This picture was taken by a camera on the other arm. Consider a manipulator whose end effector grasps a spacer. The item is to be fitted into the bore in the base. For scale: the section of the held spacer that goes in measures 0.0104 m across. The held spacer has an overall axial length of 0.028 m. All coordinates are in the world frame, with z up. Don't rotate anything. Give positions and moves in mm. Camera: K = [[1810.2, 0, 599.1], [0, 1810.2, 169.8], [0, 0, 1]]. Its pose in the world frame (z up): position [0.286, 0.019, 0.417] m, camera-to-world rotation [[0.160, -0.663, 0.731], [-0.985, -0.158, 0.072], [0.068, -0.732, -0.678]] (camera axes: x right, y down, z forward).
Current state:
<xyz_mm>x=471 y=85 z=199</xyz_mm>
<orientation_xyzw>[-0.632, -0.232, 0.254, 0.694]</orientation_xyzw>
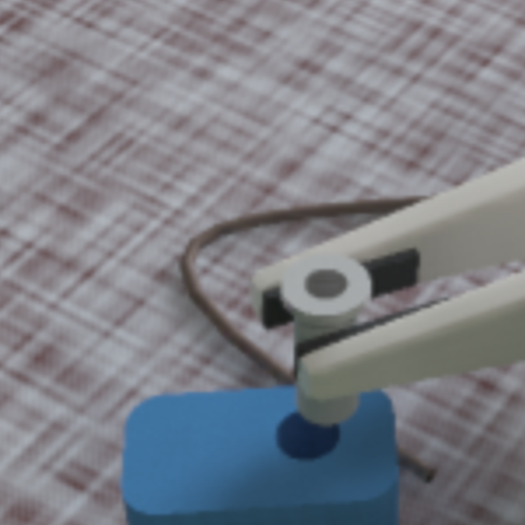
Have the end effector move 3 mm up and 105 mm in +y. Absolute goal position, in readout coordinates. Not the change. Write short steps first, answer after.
Now at x=471 y=85 z=199
Move by x=0 y=105 z=3
x: 471 + 0 = 471
y: 85 + 105 = 190
z: 199 + 3 = 202
Answer: x=471 y=190 z=202
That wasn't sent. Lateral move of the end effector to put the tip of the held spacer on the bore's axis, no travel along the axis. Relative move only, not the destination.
x=-2 y=3 z=0
